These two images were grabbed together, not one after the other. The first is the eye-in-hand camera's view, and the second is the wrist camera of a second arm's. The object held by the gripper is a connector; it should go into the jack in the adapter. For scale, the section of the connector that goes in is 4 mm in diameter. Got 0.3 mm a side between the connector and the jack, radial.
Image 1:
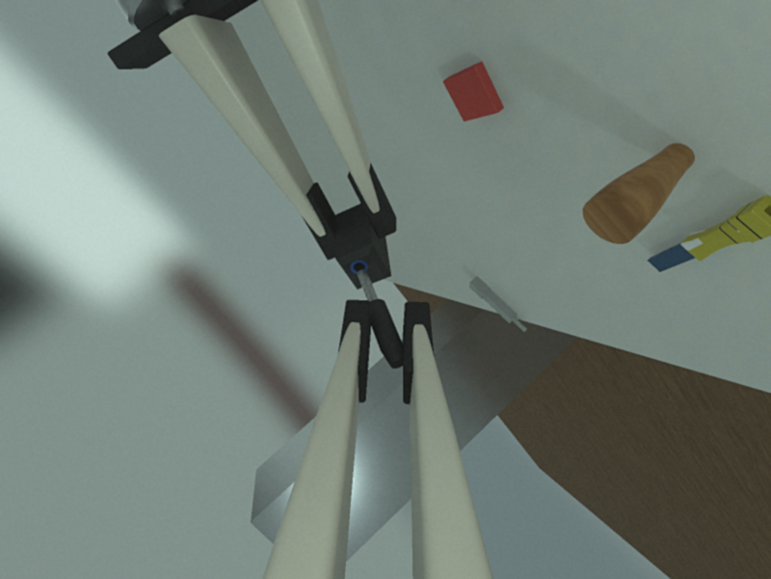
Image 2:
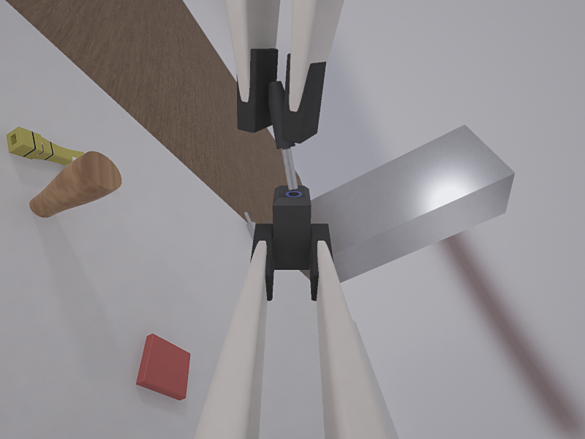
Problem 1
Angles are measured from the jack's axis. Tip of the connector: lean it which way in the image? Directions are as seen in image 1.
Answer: Right

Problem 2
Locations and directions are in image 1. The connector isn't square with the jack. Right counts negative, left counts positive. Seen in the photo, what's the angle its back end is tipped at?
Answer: -13.1°

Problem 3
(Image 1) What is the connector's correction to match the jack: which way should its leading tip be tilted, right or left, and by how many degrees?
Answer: Right, 13.1 degrees

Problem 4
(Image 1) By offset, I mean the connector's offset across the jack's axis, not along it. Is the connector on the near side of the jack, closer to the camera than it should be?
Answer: No

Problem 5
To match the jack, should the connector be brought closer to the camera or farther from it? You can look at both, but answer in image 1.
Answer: Closer

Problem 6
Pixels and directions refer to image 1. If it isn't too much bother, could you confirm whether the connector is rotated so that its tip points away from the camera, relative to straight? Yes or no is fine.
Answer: No

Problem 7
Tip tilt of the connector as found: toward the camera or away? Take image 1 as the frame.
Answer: As found, the tip is tilted 5.7° toward the camera.

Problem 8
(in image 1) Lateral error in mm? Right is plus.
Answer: 1.0 mm

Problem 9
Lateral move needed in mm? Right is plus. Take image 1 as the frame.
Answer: -1.0 mm
